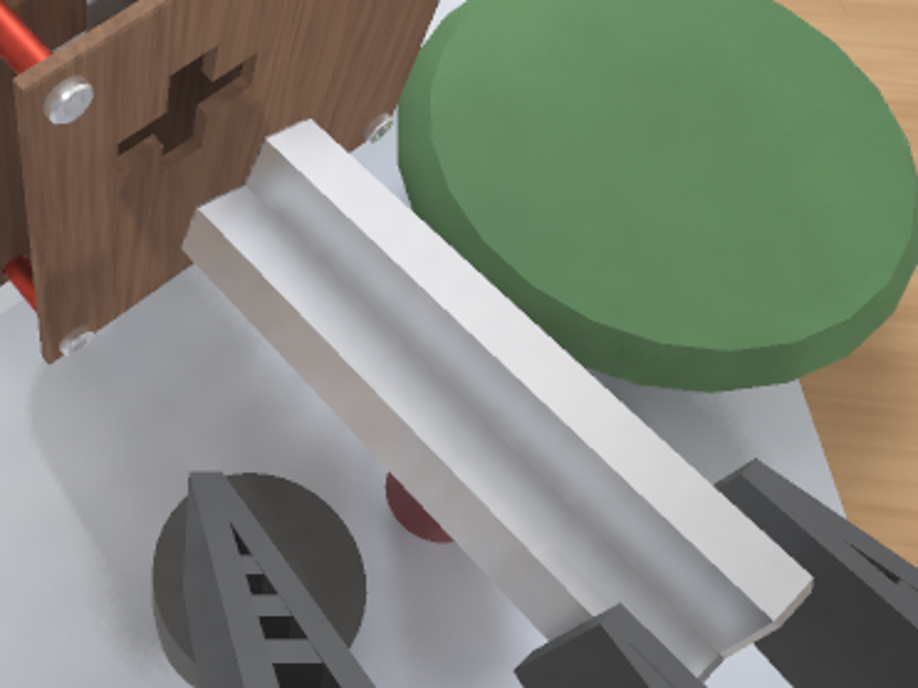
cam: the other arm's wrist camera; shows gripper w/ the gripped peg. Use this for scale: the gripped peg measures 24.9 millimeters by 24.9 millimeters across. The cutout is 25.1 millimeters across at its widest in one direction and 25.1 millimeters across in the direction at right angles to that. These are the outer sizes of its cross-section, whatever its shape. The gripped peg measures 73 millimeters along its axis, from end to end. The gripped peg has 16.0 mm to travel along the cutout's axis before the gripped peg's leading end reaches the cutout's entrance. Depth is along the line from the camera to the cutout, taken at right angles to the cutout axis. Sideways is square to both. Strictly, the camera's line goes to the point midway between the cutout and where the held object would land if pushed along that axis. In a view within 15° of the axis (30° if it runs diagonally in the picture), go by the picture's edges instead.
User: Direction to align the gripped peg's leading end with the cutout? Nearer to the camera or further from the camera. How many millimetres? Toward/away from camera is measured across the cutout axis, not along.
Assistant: Further, 2.8 mm
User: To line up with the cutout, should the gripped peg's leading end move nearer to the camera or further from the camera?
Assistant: Further
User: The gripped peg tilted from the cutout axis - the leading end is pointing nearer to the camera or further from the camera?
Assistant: Further
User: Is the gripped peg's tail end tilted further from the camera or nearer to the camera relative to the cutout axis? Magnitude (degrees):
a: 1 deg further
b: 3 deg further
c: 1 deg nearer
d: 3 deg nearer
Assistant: d
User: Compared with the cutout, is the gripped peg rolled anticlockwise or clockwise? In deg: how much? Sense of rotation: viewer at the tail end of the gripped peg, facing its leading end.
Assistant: Clockwise, 17 deg
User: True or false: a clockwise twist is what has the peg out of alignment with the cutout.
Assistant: True
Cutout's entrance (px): (187, 113)
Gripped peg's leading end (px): (254, 191)
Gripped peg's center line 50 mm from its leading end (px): (548, 481)
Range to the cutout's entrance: 16.1 cm
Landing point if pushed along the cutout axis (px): (177, 112)
